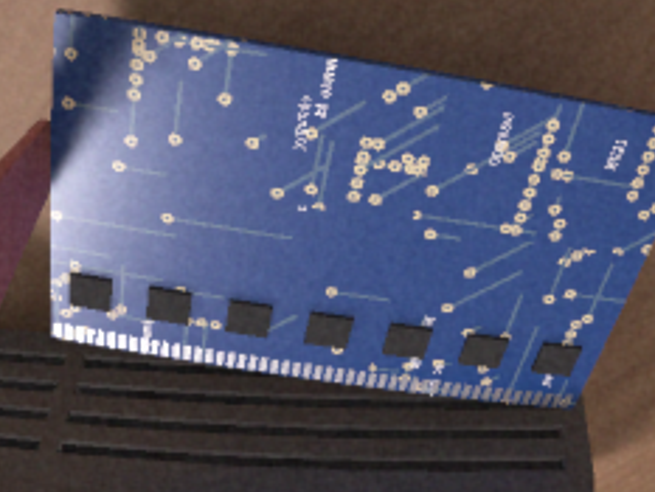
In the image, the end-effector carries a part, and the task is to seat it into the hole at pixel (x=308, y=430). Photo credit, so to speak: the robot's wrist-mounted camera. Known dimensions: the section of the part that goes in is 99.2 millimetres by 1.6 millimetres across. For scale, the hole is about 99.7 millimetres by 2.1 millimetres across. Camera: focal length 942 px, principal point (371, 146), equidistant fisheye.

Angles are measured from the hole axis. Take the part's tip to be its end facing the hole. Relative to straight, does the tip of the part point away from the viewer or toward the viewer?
toward

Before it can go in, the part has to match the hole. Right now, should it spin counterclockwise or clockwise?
clockwise

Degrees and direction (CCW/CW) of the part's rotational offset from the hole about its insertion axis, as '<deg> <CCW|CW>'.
1.5 CCW

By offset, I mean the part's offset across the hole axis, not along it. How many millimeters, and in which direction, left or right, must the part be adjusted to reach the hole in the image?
3 mm, left

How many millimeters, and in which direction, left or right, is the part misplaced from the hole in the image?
3 mm, right

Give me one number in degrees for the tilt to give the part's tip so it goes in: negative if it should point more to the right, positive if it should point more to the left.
-12.3°

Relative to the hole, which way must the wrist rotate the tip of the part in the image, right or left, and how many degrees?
Right, 12.3 degrees

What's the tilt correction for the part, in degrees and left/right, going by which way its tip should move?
12.3° right
